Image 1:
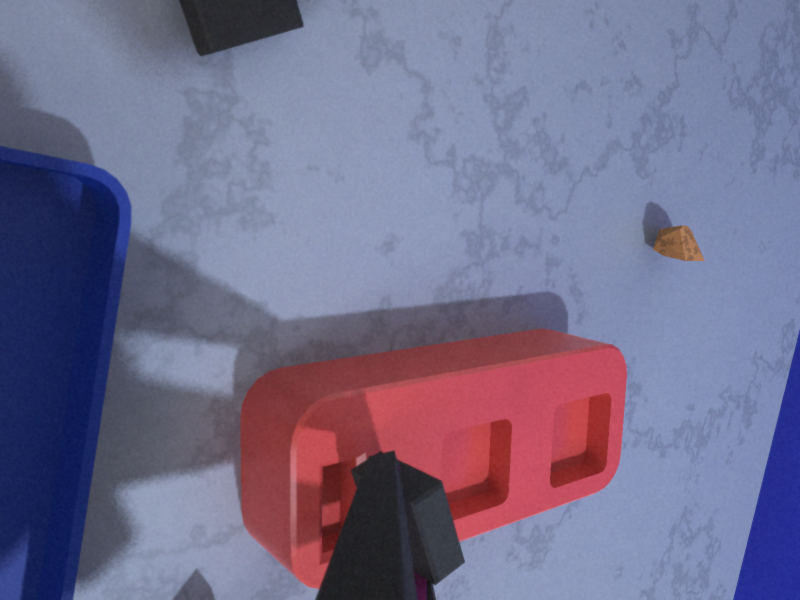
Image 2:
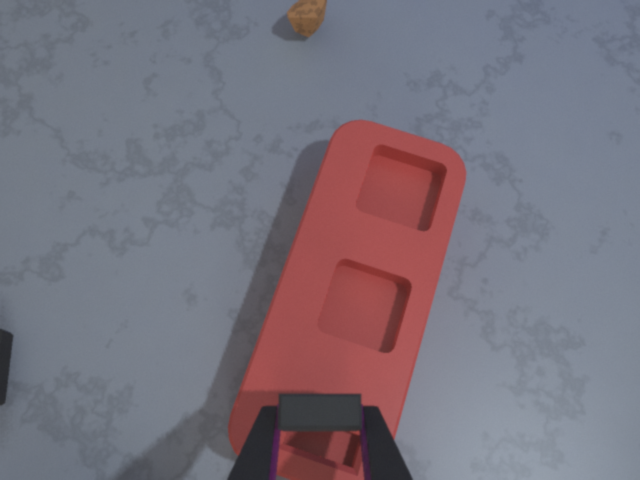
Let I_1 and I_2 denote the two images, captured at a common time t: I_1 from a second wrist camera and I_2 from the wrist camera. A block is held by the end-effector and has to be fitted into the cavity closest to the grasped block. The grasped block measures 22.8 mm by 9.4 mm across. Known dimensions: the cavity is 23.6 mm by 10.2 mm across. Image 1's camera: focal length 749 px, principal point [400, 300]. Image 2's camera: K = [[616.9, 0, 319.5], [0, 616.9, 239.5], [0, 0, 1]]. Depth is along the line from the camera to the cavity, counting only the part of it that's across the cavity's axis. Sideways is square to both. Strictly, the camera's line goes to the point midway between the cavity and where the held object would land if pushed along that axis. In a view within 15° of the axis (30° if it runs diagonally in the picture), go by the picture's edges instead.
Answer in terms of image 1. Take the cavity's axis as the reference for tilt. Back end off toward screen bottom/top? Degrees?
Toward screen top, 2°

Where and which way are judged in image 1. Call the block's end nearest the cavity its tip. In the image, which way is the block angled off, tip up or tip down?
Tip down

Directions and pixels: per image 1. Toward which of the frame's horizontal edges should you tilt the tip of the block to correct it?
Toward the top edge

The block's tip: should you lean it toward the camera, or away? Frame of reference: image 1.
toward

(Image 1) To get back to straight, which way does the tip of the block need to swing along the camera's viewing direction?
Toward the camera

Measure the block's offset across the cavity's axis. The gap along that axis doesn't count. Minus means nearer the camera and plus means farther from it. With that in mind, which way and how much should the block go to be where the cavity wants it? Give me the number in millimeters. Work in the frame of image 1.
-2.7 mm

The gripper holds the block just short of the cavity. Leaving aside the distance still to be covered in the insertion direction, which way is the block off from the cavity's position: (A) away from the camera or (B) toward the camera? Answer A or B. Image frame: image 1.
A

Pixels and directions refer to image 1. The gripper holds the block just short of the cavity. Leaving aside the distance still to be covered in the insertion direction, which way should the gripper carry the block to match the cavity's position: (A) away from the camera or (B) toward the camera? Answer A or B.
B

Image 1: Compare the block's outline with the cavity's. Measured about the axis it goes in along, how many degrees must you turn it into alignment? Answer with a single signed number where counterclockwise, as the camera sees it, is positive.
-18 degrees

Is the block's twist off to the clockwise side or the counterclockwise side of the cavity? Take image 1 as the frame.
counterclockwise

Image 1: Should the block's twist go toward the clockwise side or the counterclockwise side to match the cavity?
clockwise

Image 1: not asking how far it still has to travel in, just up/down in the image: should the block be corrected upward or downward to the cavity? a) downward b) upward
a
